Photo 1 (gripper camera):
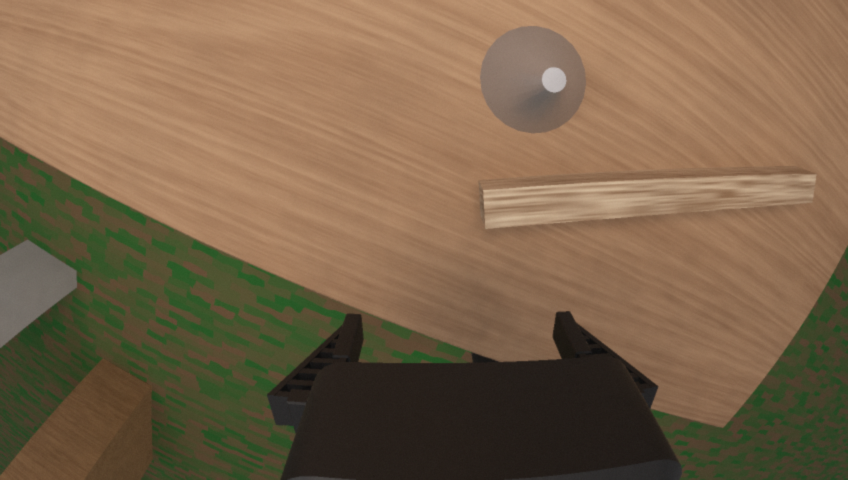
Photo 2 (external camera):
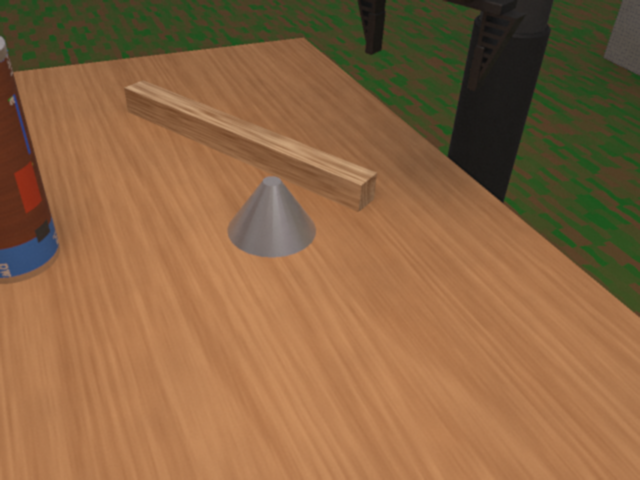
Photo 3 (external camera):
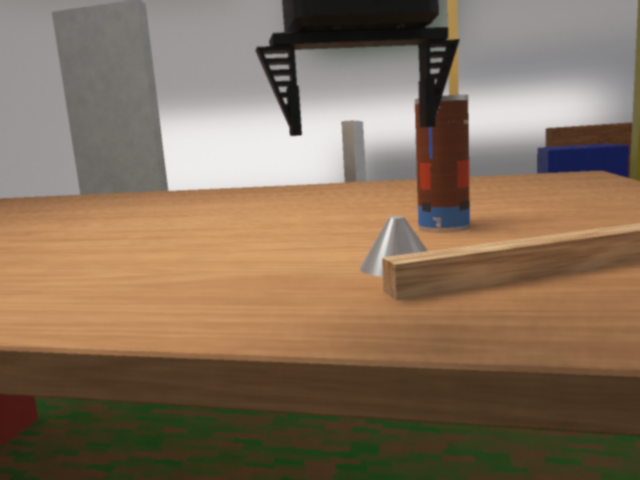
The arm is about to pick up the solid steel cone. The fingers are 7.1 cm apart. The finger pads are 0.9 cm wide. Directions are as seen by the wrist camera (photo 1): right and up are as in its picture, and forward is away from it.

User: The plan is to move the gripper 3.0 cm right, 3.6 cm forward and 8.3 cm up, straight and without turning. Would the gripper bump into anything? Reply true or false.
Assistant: false
